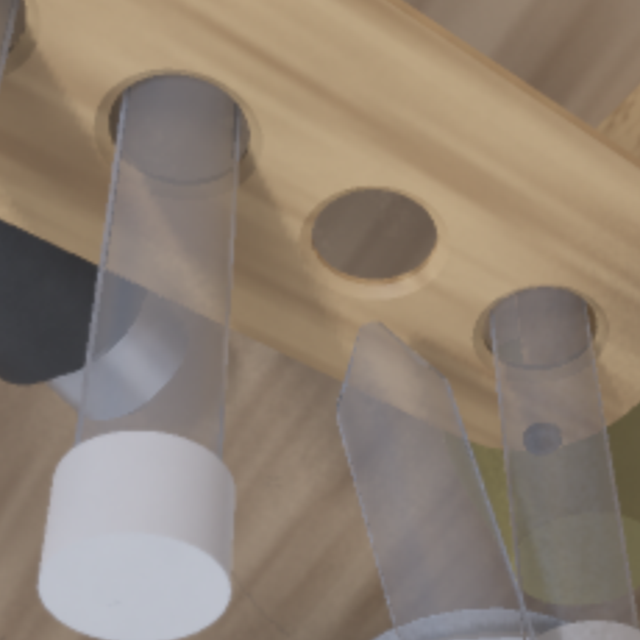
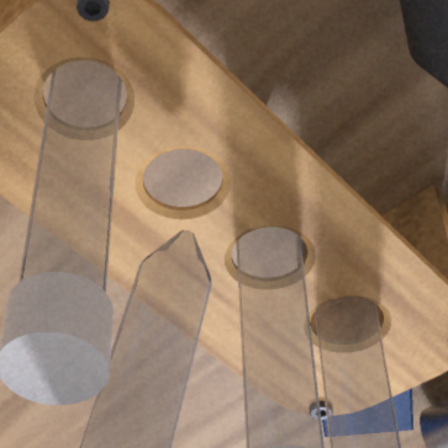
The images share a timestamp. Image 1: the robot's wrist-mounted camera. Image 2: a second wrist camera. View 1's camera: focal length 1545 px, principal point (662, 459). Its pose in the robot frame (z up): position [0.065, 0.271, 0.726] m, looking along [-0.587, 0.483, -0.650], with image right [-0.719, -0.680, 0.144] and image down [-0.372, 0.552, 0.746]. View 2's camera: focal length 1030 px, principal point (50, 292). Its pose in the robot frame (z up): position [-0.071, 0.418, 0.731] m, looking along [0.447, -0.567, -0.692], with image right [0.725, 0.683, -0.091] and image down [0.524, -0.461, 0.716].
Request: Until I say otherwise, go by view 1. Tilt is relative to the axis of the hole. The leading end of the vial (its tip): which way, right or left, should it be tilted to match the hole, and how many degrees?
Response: Right, 11°

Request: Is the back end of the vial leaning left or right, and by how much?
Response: Right, 11°

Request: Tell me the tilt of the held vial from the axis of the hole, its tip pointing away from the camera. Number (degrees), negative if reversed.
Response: -1

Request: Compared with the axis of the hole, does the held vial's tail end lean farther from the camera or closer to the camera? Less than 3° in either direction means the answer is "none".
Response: none

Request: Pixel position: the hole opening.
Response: (375, 244)

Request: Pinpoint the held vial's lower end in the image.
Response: (372, 331)

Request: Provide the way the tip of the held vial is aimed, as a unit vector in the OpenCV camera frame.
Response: [-0.32, -0.74, 0.59]

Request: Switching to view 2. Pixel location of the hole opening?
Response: (182, 184)

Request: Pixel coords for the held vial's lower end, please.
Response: (186, 236)

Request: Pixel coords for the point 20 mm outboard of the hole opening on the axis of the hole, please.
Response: (182, 276)

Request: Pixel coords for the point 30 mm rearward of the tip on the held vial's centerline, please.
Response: (142, 388)

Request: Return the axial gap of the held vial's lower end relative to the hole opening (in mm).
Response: 11.9 mm

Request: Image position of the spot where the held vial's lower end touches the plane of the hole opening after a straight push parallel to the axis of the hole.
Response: (186, 183)

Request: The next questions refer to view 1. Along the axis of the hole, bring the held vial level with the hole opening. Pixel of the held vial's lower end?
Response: (369, 246)
